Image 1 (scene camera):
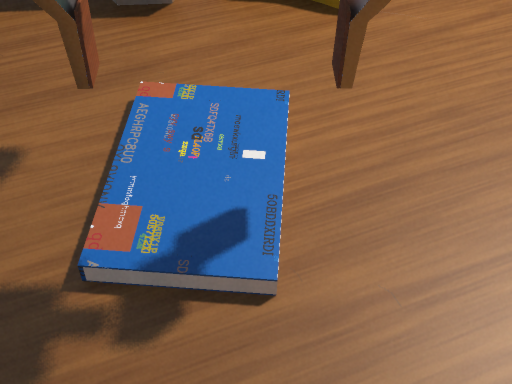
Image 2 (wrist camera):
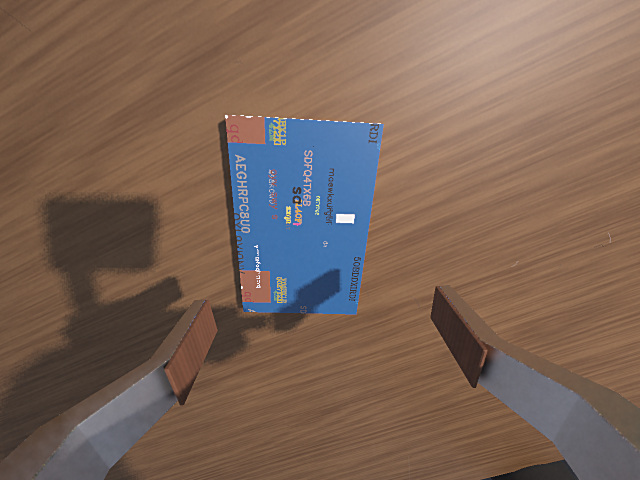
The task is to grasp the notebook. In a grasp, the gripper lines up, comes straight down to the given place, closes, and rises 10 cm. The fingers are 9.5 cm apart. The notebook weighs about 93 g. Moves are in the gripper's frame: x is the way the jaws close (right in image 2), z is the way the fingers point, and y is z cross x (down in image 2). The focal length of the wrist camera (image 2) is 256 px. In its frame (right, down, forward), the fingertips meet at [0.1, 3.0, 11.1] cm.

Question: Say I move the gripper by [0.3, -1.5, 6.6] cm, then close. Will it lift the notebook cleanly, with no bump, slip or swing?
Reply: No.

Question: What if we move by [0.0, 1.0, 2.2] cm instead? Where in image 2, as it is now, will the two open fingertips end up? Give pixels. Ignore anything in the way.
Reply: [232, 301] and [412, 290]

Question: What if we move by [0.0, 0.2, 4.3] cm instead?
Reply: [239, 267] and [400, 257]
